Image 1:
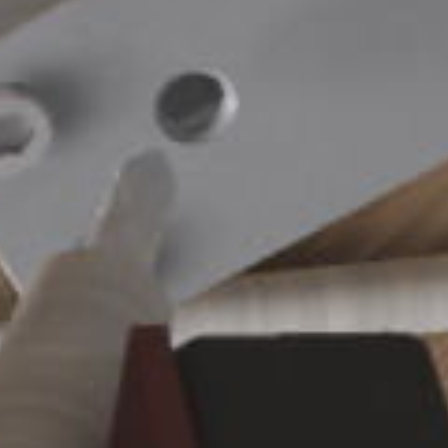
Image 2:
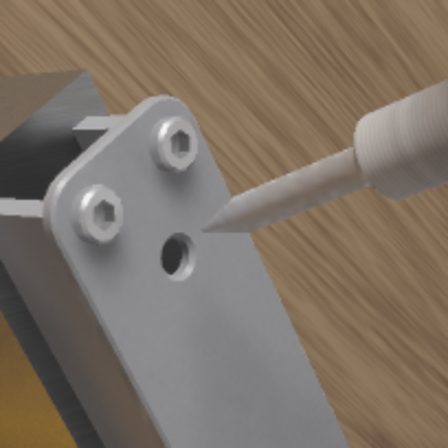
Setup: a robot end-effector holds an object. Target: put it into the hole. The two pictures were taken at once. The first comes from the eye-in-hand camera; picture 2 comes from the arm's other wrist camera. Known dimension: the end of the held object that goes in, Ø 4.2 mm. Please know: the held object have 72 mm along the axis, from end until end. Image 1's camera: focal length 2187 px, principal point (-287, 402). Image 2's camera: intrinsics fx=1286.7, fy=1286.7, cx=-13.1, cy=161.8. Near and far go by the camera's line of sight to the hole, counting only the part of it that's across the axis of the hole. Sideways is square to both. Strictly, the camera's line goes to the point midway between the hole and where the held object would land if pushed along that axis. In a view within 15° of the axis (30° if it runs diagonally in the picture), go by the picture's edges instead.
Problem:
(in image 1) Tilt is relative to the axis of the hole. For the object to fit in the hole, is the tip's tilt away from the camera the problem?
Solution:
Yes

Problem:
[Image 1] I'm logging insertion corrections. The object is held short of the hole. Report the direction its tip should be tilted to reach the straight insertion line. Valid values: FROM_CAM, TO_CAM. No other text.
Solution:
TO_CAM

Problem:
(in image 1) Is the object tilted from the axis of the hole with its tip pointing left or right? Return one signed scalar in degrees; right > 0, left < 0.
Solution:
16

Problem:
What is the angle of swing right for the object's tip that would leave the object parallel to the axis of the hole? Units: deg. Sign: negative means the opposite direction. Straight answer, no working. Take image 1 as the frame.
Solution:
-16

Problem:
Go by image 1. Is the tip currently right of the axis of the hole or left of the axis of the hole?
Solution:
left

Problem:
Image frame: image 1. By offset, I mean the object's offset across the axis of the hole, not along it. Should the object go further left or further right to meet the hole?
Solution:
right
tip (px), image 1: (158, 151)
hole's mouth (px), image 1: (195, 106)
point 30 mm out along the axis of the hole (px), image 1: (304, 312)
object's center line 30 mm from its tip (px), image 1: (82, 353)
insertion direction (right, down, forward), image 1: [-0.01, -0.50, 0.86]
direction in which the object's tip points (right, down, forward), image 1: [0.31, -0.47, 0.83]
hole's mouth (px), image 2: (178, 257)
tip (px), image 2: (203, 230)
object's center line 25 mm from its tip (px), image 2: (383, 157)
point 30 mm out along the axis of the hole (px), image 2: (401, 277)
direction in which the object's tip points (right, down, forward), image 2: [-0.56, 0.32, 0.76]
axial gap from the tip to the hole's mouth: 5 mm
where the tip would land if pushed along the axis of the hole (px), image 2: (171, 228)
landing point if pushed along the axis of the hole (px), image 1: (144, 121)
